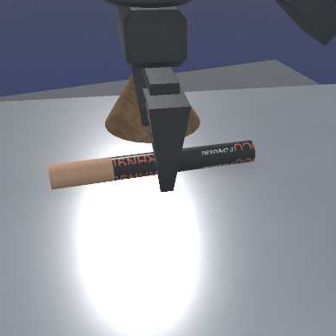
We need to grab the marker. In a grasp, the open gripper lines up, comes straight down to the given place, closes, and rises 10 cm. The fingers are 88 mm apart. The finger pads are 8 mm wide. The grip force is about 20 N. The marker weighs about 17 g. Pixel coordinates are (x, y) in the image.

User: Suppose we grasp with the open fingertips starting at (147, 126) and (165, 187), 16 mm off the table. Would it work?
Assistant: No
